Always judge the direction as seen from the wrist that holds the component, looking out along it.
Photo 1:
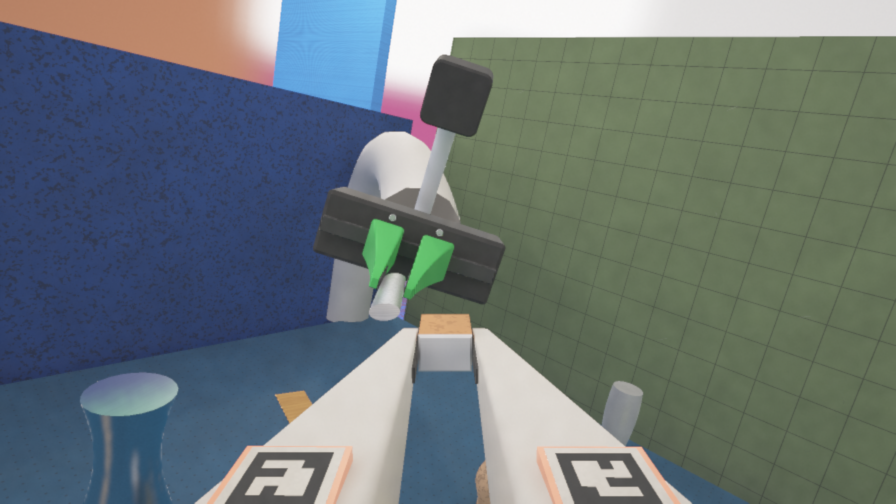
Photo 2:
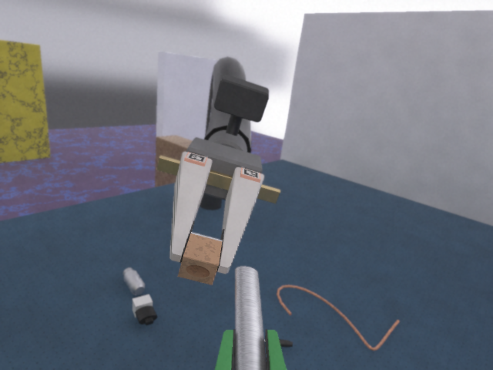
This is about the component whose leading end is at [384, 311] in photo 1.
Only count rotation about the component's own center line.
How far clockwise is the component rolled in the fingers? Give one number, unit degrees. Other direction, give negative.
+20
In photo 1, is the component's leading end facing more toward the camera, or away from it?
toward
